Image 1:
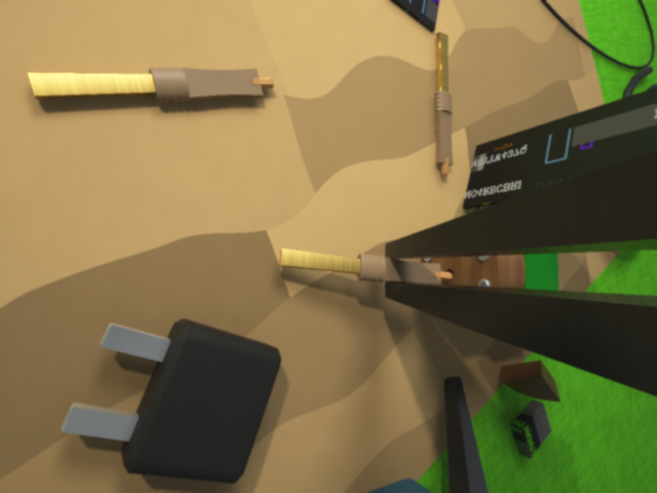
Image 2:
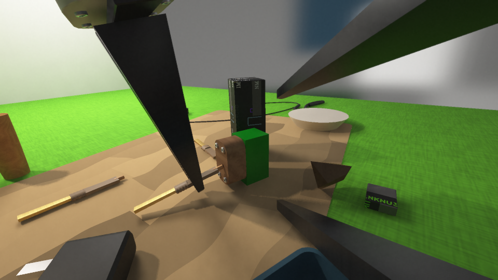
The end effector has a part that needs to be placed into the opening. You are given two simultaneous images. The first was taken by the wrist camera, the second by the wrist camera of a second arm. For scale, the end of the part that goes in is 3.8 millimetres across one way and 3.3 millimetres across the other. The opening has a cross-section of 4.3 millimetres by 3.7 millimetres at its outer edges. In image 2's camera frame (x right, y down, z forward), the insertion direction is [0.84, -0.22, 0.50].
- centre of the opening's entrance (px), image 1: [449, 273]
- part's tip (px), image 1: [449, 276]
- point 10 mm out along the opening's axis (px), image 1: [432, 273]
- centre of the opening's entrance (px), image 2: [222, 166]
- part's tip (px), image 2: [222, 166]
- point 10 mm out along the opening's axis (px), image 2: [212, 169]
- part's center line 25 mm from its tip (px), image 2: [195, 180]
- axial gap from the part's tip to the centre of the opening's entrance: 0.5 mm
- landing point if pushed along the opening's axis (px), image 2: [223, 166]
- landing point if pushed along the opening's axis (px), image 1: [450, 276]
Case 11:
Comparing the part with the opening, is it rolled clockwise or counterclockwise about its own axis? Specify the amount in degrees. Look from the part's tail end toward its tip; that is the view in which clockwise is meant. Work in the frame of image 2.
Can't tell exactly from this view: probably between 1.0° counterclockwise and 33.0° counterclockwise. I'd look again from closer, or from another side.
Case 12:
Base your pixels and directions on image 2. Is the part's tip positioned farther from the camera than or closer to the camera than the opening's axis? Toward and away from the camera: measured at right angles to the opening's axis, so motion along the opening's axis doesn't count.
closer
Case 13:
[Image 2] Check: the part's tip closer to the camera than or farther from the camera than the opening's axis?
closer
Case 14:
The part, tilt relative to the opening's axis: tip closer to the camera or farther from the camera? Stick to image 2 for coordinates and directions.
closer
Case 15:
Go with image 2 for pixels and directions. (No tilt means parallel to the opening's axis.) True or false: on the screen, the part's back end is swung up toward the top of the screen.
False
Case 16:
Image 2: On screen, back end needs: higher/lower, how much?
Higher, 8.4°
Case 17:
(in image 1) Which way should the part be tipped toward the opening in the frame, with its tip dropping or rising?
rising
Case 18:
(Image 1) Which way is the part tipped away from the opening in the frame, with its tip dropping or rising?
dropping
